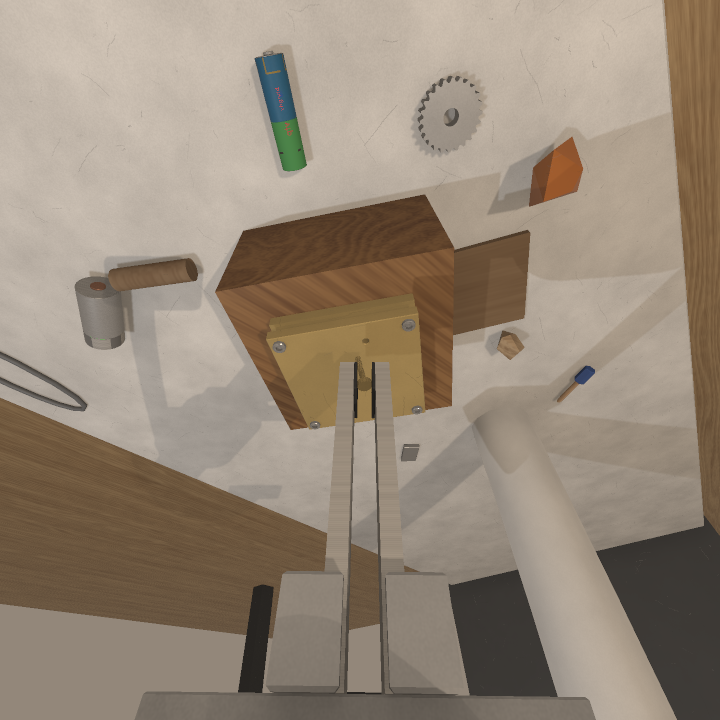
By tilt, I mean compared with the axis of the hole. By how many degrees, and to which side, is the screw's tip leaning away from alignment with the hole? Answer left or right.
8 degrees, left
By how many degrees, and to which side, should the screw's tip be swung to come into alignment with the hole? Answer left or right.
8 degrees, right
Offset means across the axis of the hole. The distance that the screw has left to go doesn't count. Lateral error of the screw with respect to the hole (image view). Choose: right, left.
Left
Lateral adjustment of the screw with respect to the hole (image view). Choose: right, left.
Right
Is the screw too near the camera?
No
